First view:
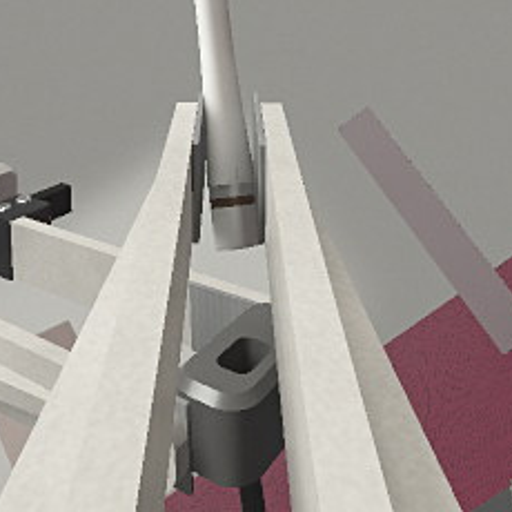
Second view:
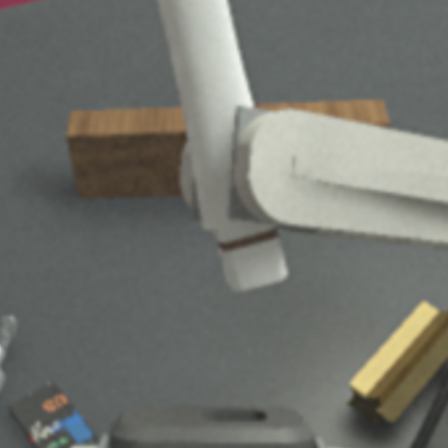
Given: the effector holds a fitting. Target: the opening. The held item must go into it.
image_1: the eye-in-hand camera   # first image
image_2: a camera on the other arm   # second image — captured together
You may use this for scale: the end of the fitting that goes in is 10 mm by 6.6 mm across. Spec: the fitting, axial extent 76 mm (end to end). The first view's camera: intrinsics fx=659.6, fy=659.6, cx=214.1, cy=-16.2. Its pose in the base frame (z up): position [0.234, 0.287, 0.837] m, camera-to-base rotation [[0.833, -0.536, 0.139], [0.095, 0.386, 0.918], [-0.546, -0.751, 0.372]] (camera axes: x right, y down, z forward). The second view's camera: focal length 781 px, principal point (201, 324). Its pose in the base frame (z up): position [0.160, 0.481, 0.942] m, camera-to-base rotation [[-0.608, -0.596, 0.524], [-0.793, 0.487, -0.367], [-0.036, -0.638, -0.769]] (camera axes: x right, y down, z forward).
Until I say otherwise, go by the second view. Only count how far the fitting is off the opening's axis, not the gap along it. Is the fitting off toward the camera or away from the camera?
away from the camera
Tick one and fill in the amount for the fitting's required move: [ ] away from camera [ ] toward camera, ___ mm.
Toward camera, 2.0 mm
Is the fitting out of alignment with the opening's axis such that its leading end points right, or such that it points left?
right
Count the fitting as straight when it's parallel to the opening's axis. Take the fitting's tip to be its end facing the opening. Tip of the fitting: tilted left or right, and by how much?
Right by 13°
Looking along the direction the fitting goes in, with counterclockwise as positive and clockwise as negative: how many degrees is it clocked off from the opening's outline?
6°
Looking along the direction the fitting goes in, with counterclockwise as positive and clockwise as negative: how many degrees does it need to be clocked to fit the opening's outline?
-6°
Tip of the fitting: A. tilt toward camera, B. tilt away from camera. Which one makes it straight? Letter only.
A
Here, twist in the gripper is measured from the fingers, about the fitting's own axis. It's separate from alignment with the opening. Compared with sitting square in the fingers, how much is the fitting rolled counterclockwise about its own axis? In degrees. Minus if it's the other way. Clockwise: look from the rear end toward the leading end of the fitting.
-30
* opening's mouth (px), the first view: (244, 354)
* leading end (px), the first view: (239, 247)
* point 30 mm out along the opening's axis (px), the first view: (241, 204)
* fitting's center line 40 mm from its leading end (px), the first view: (216, 41)
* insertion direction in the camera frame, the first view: [0.02, 1.00, 0.05]
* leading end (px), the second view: (257, 279)
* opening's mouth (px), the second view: (234, 415)
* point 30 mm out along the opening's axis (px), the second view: (237, 241)
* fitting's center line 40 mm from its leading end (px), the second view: (201, 38)
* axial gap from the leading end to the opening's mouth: 23.4 mm
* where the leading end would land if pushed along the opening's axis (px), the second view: (254, 412)
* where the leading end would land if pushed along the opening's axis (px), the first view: (241, 367)
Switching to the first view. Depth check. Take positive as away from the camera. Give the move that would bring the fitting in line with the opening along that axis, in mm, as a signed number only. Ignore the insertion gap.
+4.0
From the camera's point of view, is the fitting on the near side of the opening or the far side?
The near side.
